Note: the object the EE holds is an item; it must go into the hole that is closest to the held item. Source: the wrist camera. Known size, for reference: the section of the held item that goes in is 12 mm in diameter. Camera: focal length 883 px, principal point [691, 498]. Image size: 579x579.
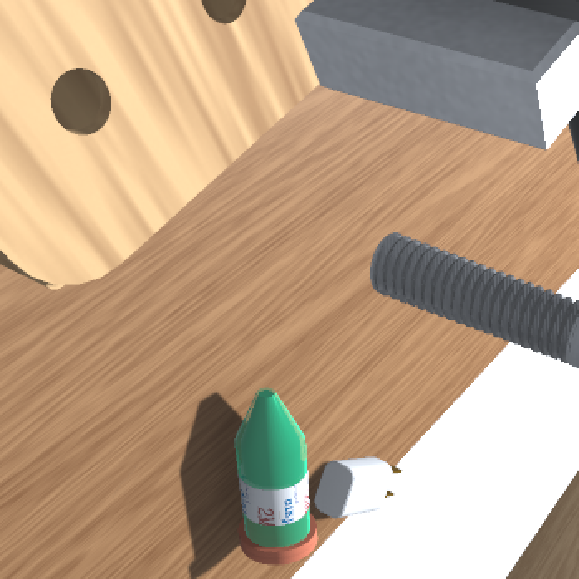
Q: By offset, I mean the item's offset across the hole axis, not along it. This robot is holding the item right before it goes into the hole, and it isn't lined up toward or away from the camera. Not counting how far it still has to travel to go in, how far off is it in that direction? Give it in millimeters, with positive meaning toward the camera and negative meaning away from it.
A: +1 mm
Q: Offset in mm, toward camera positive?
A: 1 mm
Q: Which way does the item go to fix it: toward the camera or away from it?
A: Away from the camera, 1 mm.
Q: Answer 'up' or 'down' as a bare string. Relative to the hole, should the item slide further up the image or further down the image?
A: up
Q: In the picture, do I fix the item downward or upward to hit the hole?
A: Fix it upward in the picture.
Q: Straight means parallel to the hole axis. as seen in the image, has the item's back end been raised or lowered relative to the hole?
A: it's been raised.
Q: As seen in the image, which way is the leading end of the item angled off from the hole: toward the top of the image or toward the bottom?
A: bottom
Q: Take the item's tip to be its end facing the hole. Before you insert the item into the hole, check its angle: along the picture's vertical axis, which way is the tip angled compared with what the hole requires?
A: Down
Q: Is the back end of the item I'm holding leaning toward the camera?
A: No.
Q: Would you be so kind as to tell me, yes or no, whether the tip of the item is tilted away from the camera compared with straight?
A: No
